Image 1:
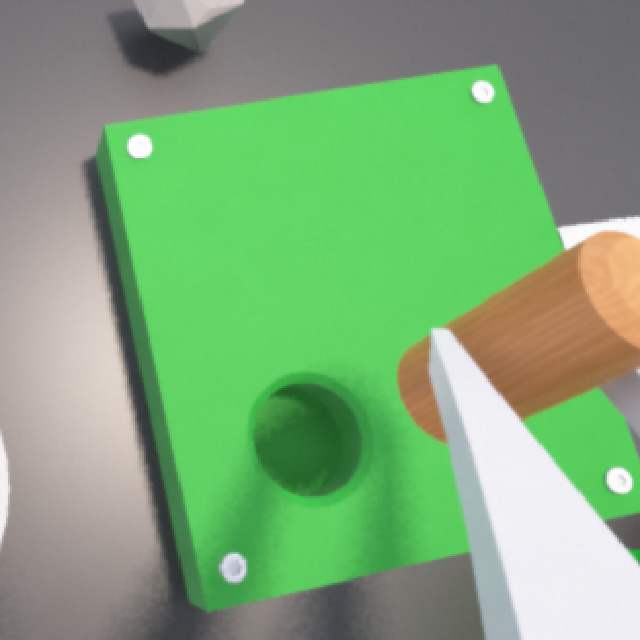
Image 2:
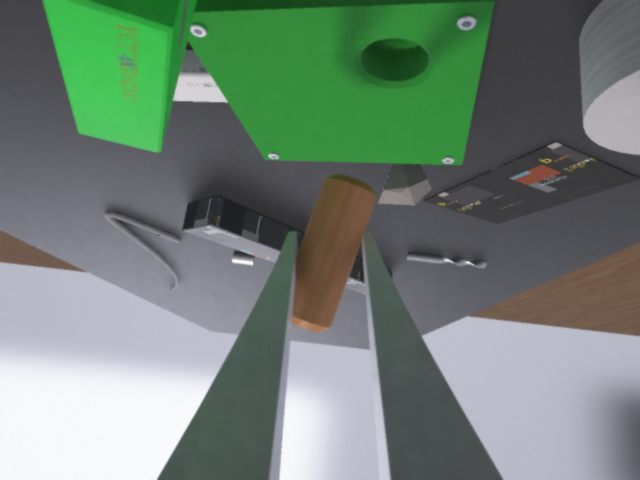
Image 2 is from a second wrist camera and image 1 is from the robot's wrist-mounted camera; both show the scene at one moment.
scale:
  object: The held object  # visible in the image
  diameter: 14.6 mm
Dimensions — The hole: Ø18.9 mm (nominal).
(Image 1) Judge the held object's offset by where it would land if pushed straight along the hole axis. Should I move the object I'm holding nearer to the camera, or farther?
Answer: I should move it nearer.
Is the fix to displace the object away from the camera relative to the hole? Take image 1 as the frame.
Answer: No
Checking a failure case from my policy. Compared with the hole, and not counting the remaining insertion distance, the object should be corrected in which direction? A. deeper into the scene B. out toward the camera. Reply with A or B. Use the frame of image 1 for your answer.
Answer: B
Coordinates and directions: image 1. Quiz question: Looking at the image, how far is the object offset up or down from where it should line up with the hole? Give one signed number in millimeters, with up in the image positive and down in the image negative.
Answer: +2.3 mm
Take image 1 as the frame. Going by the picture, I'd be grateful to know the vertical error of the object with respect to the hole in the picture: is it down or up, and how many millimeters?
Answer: Up, 2.3 mm
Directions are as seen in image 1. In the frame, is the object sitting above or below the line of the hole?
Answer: Above
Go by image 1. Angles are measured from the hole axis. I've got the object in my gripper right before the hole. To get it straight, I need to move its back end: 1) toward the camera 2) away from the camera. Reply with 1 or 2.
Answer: 1
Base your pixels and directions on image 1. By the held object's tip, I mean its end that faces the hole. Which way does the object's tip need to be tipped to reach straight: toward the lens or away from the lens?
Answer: Away from the lens, by 16°.
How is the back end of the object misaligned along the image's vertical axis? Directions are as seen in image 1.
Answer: Tilted up
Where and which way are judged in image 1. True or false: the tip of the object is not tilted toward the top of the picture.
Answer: True
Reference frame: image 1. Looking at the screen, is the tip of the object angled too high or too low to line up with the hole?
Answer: Too low
